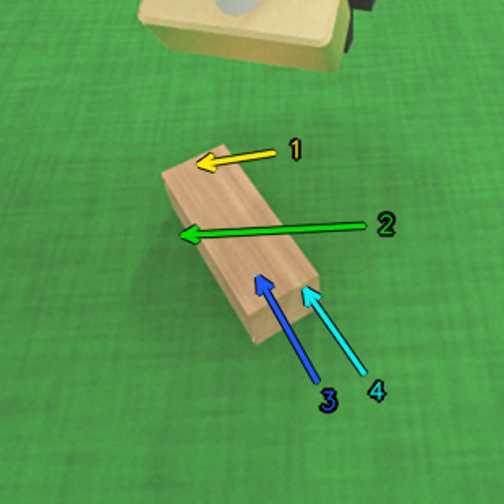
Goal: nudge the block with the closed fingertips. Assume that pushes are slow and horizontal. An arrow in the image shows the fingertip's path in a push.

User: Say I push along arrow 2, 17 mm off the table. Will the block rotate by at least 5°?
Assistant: Yes
